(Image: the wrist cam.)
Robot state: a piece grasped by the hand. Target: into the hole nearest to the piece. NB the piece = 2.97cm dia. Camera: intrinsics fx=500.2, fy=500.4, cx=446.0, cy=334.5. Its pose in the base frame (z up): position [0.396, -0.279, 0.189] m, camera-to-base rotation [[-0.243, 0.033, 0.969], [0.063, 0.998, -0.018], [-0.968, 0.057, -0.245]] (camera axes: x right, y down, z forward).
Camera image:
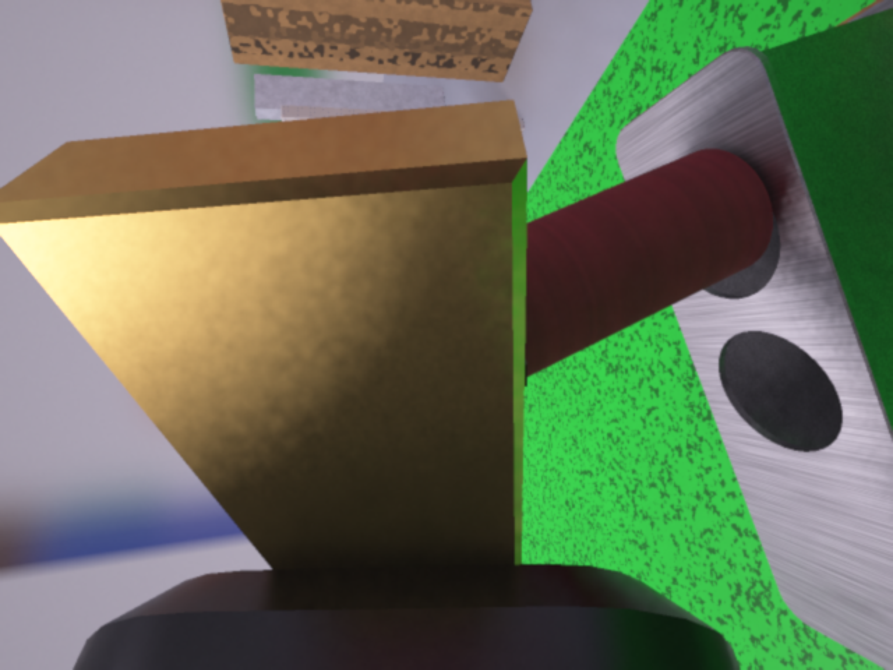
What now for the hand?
Move the piece 5.5 mm toward the bottom of the picture and 2.9 mm away from the viewer. Then slide it straight in.
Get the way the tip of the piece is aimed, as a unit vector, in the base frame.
[-0.03, -0.36, -0.93]
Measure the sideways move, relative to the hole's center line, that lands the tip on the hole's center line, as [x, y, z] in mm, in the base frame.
[2.5, 5.4, -1.9]
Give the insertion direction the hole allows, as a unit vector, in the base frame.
[0.00, -0.33, -0.94]
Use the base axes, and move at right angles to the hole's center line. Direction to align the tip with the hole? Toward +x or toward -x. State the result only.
+x
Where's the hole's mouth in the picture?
(716, 236)
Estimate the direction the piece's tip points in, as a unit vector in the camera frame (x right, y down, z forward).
[0.89, -0.41, 0.21]
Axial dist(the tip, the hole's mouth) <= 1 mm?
Yes
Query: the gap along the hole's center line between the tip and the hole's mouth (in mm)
0.7 mm
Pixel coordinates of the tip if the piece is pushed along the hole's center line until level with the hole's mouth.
(716, 211)
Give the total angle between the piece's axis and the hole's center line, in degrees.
2°
